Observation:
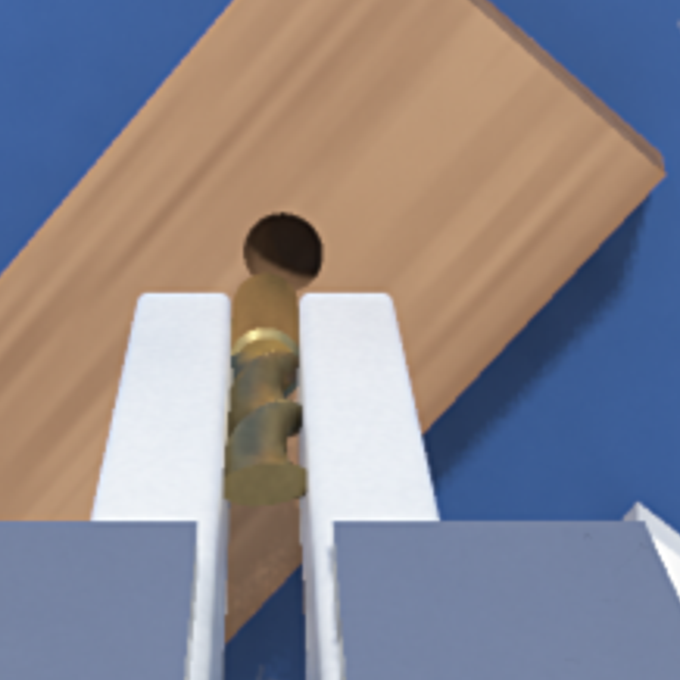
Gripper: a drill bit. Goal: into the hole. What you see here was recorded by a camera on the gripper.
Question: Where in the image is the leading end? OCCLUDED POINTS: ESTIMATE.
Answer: (265,304)
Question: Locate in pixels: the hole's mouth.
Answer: (283,253)
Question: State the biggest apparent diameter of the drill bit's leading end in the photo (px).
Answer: 52 px
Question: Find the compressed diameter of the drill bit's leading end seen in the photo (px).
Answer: 51 px
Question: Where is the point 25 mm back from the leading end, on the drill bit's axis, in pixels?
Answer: (265,356)
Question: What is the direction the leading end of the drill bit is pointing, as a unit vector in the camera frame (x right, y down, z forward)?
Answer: [0.00, -0.14, 0.99]
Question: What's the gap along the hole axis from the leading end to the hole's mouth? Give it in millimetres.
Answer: Unclear when looking along the axis: roughly 0 to 17 mm. A look from the side would settle it.
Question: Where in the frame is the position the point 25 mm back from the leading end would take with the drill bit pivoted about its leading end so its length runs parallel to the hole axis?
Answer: (214,350)
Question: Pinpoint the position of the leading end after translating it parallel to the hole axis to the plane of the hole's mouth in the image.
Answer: (275,295)
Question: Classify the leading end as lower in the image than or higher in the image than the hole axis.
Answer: Lower
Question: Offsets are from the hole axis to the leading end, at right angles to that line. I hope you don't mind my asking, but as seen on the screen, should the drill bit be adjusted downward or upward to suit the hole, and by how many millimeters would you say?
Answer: Upward, 4.7 mm
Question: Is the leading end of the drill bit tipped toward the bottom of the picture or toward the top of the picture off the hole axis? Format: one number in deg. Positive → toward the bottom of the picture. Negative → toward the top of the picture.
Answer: -1
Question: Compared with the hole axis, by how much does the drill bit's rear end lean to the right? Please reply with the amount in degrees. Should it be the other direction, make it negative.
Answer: 11
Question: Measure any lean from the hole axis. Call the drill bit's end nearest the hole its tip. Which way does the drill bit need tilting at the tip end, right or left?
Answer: Right
